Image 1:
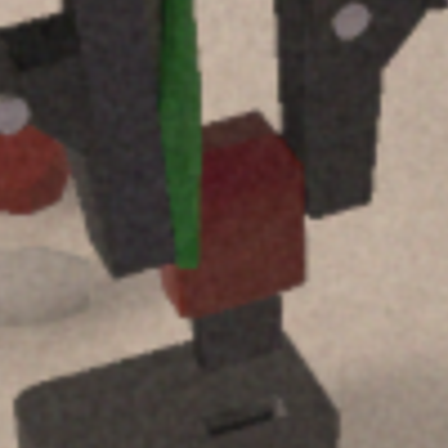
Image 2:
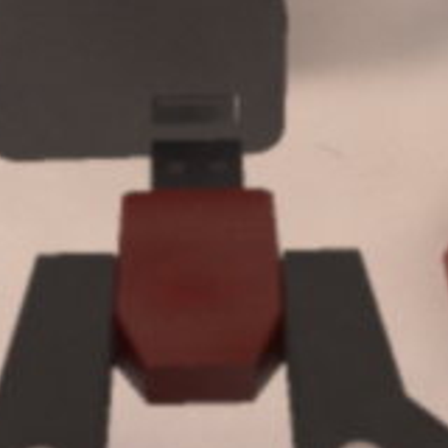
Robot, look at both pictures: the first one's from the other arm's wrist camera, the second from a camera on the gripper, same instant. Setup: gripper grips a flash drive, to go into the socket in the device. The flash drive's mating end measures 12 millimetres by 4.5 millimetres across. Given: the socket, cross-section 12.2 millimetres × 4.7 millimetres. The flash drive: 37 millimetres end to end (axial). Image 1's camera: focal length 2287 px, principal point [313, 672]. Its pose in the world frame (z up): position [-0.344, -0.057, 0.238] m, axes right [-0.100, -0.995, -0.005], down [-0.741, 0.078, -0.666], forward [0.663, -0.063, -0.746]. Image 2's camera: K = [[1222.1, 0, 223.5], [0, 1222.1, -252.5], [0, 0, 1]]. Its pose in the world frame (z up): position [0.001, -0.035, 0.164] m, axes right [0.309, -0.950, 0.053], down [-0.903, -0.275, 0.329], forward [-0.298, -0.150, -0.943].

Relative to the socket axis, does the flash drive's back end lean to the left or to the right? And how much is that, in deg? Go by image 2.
left, 1 degree

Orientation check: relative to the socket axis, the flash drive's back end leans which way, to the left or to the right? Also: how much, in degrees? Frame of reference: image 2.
left, 1 degree

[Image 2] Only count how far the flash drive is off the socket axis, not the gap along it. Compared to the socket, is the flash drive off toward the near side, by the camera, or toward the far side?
Toward the near side, 1.1 mm.

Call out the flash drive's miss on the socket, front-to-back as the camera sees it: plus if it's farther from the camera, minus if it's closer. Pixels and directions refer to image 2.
-1.1 mm
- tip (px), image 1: [238, 353]
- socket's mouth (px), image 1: [243, 416]
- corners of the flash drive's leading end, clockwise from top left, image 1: [192, 355], [271, 331], [284, 350], [204, 375]
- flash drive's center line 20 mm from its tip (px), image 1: [231, 239]
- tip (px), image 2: [196, 152]
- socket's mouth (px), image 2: [194, 110]
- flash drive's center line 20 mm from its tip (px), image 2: [198, 263]
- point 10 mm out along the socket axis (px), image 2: [196, 155]
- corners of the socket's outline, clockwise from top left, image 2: [150, 97], [237, 94], [237, 122], [151, 125]
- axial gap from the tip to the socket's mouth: 10.8 mm
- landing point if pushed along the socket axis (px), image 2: [194, 103]
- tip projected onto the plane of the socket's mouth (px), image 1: [240, 411]
